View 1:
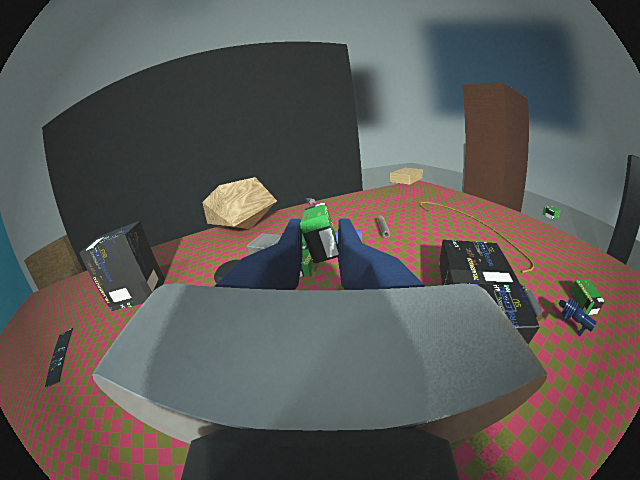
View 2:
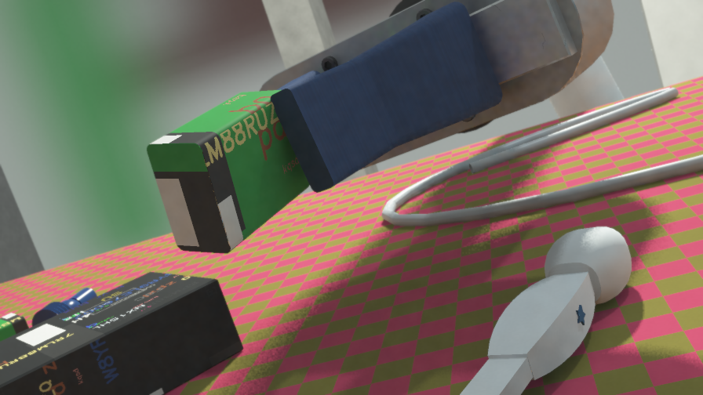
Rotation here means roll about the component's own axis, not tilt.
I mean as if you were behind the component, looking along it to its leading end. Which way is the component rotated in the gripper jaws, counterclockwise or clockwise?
counterclockwise
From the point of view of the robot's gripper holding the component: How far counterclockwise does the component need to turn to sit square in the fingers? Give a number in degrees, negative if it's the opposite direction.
-18
